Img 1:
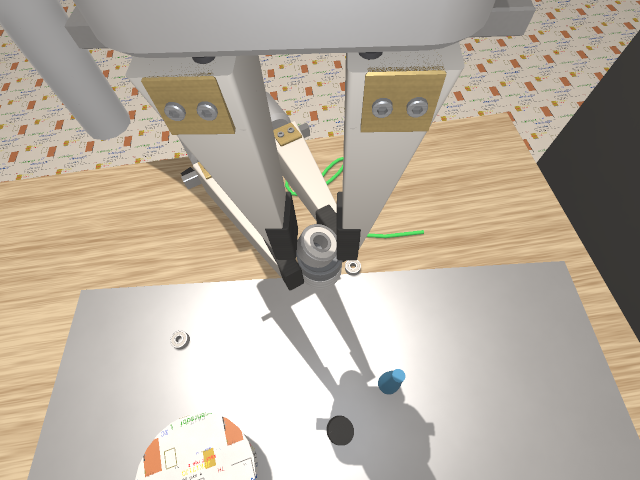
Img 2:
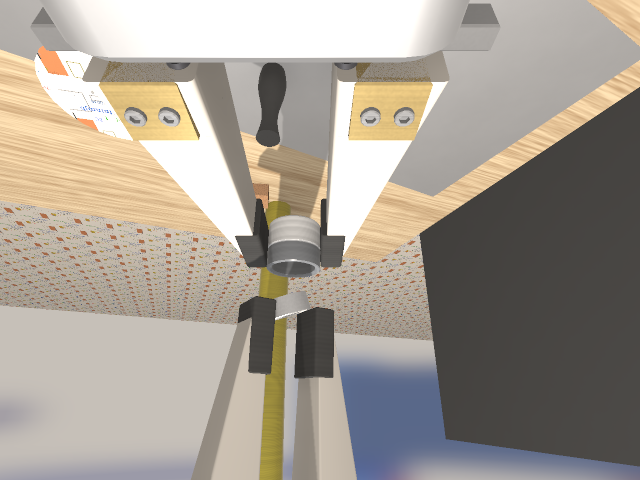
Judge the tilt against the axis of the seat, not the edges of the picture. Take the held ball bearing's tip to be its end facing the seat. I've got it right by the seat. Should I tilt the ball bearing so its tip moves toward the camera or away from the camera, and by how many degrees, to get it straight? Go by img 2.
Tip away from the camera, 8°

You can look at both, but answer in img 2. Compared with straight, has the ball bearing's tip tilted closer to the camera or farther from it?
Closer to the camera.

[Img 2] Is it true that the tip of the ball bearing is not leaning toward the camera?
No

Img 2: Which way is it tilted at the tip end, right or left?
left

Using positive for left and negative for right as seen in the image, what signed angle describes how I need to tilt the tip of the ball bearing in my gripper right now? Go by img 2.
-19°

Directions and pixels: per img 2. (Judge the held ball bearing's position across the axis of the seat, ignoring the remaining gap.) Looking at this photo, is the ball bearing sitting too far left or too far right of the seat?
It's sitting too far left.

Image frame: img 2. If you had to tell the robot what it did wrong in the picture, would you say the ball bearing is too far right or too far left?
I'd say it's too far left.

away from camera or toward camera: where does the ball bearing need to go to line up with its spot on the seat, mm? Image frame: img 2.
toward camera, 2.8 mm

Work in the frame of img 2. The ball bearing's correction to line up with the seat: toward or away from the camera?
Toward

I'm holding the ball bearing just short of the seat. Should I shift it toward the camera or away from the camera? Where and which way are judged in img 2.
I should shift it toward the camera.
